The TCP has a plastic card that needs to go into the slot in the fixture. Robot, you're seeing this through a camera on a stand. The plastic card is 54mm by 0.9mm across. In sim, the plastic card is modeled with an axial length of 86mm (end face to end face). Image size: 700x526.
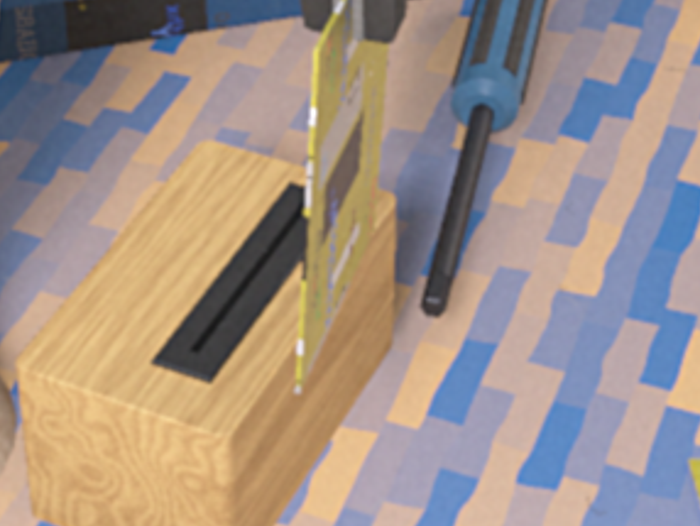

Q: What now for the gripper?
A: Swing the plastic card's upper end 3° to the left, pivoting on its lower end. Turn it 8° clockwise, as seen from its upper end. Shift the plastic card 18 mm to the left and 19 mm away from the viewer. Then push it straight in.
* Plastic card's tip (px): [336, 308]
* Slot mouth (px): [252, 274]
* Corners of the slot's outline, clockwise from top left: [301, 202], [310, 204], [198, 353], [189, 350]
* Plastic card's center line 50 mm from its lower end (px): [349, 121]
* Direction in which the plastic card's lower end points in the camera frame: [-0.02, 0.80, 0.60]
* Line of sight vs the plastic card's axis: 48°
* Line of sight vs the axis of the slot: 49°
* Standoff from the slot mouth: 7 mm
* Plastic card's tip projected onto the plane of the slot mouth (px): [336, 332]
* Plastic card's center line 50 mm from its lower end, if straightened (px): [337, 118]
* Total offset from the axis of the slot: 26 mm
